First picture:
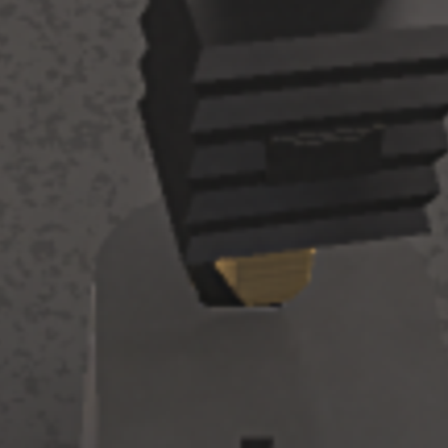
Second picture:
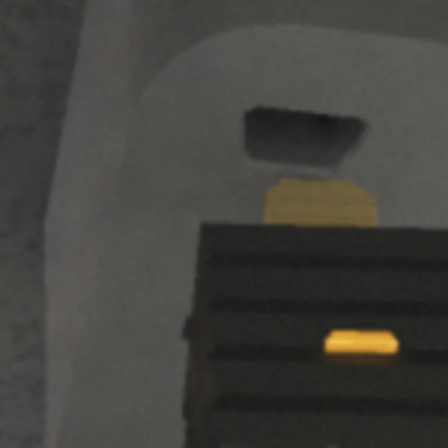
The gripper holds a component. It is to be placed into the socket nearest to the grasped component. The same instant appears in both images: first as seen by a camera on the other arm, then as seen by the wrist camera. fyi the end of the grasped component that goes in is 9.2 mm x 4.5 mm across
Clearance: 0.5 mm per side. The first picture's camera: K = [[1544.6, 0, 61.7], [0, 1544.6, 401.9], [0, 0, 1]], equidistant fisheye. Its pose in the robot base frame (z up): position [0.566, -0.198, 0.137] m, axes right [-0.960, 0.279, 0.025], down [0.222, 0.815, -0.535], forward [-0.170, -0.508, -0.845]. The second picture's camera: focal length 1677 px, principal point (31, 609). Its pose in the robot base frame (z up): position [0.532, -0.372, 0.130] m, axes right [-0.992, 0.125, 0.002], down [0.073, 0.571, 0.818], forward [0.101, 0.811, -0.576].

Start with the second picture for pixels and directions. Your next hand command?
Swing the component's rear end 5° away from the camera, pivoting on its tip. Turn it 8° clockwise, as seen from its rear end. Shift the component 3.6 mm toward the camera. Then push it straight in.
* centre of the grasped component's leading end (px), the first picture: (265, 292)
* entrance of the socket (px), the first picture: (241, 281)
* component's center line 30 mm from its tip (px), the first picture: (293, 51)
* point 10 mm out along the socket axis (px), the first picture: (253, 216)
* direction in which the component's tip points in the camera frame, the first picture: [0.02, 0.59, 0.81]
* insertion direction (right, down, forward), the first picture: [-0.03, 0.53, 0.84]
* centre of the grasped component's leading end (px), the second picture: (312, 194)
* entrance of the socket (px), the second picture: (299, 142)
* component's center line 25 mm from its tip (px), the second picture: (336, 399)
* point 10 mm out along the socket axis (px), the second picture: (311, 223)
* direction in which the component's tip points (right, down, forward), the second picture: [0.04, -0.77, 0.63]
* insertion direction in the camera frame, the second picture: [0.00, -0.82, 0.58]
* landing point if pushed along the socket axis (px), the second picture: (309, 174)
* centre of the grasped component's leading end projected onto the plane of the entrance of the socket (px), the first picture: (262, 308)
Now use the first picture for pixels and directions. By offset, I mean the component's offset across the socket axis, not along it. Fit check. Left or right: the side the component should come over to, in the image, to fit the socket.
Left
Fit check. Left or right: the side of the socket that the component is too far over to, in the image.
Right
